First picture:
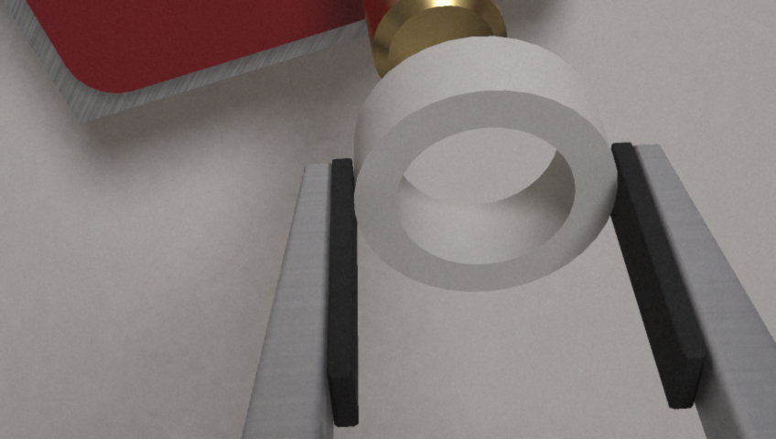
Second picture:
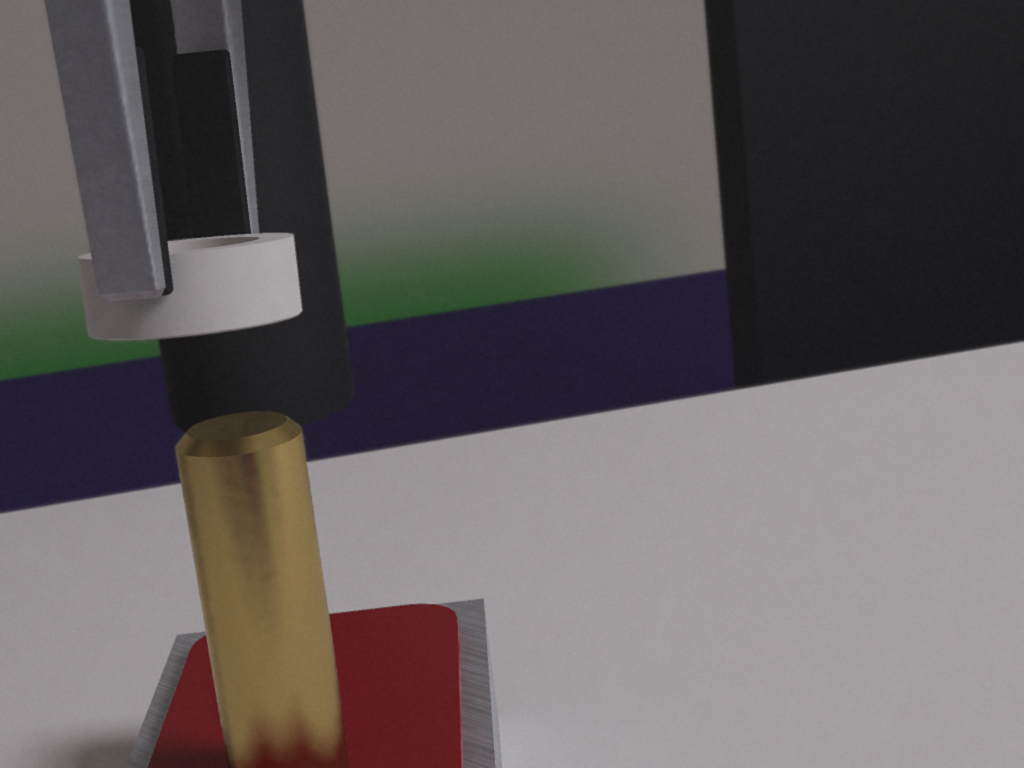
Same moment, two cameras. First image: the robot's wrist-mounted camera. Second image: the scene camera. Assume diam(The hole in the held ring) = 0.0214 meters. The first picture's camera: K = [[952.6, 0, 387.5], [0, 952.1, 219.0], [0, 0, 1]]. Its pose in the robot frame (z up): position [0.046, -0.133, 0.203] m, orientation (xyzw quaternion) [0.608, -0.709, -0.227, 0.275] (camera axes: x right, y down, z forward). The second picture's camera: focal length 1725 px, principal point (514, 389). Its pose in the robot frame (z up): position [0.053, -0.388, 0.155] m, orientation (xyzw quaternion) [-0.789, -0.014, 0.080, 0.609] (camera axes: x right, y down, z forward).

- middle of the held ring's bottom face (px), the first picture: (475, 141)
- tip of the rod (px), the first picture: (442, 54)
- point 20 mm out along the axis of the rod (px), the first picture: (467, 139)
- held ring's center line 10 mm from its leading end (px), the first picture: (484, 191)
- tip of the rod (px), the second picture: (237, 425)
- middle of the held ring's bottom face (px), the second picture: (196, 323)
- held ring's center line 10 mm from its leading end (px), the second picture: (188, 256)
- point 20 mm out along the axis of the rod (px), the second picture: (216, 295)
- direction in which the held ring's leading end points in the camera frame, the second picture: [0.09, 0.98, 0.16]
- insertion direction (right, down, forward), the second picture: [0.11, 0.96, 0.25]
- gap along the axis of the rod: 16 mm
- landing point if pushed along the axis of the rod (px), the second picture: (213, 429)
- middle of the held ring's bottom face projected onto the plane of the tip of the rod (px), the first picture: (454, 72)
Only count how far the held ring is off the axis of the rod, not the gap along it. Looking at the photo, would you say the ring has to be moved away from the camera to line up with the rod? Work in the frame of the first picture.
No
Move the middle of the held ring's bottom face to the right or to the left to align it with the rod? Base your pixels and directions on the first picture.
left
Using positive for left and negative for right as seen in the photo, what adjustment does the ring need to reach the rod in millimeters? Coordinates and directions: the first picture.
+1 mm
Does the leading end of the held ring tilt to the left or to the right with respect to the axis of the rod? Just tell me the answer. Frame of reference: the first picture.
right
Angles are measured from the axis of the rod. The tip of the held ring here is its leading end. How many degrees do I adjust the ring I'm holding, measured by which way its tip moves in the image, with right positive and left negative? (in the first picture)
-5°
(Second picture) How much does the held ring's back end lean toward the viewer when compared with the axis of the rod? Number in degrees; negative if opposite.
-5
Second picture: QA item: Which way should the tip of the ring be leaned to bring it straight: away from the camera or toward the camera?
The tip should be leaned 5° away from the camera.
